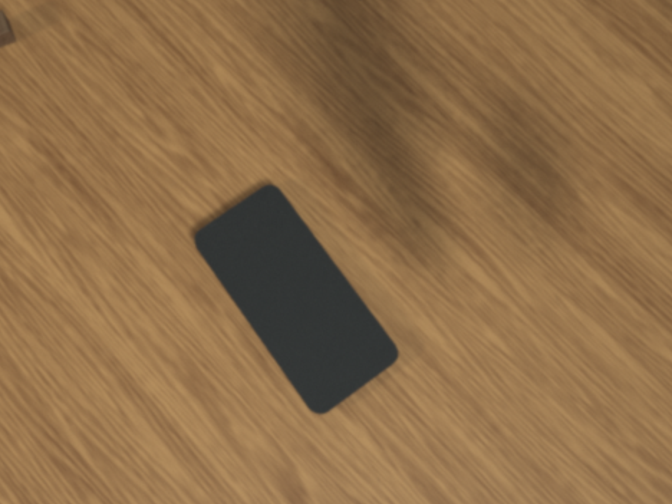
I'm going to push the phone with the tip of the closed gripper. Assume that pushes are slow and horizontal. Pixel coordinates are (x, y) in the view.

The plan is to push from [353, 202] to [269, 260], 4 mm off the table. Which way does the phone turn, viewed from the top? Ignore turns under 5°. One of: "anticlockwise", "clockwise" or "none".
anticlockwise
